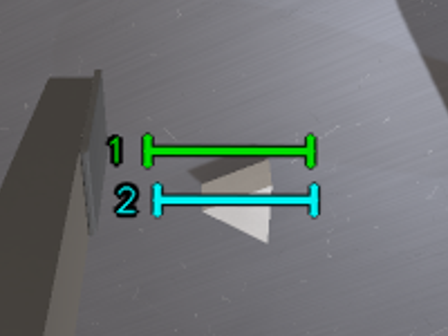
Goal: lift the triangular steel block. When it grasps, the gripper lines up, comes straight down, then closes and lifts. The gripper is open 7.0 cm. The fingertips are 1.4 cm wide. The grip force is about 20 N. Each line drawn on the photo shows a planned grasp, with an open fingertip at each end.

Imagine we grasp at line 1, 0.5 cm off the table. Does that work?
No.
